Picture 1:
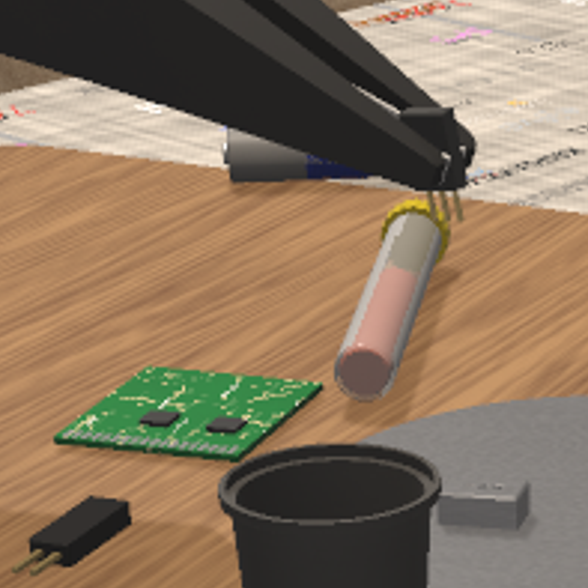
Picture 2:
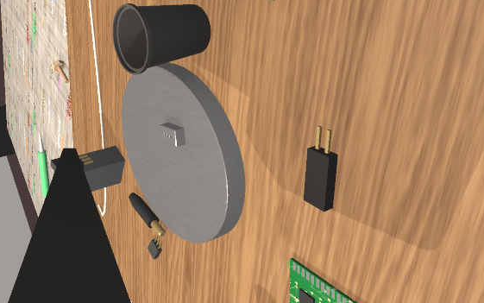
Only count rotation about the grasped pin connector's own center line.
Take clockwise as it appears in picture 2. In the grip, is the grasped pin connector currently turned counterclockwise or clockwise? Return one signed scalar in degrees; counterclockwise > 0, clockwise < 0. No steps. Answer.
0
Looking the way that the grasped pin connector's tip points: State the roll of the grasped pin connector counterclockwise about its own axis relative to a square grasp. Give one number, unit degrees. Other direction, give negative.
0
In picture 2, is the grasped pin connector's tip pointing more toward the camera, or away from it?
away
